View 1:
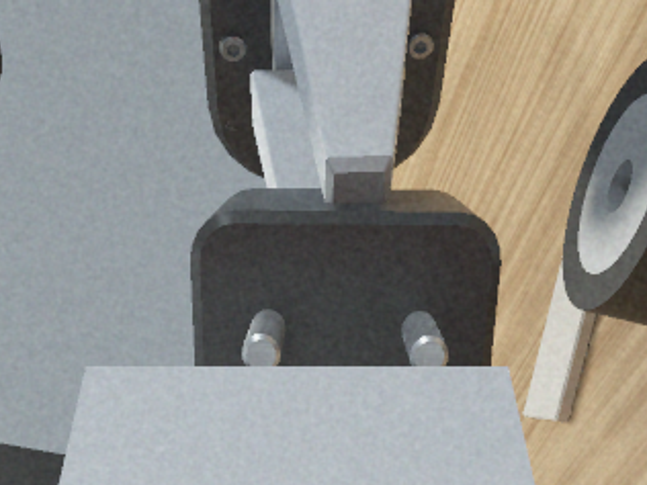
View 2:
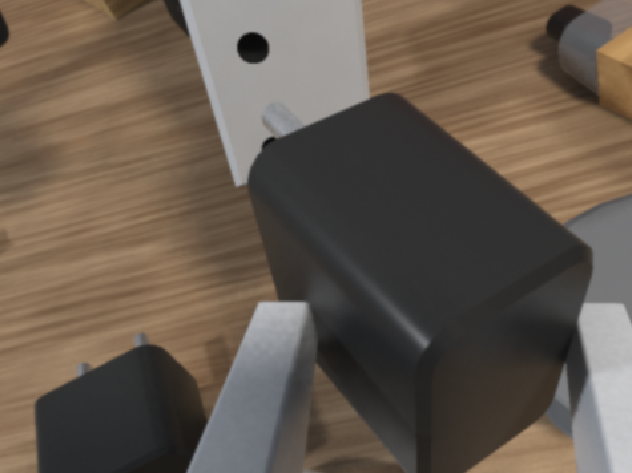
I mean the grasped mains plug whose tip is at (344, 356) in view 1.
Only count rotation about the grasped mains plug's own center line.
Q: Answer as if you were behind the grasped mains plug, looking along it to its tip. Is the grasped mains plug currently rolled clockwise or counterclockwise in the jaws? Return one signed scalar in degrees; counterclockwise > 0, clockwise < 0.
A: -1

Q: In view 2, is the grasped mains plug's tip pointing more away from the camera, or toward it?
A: away
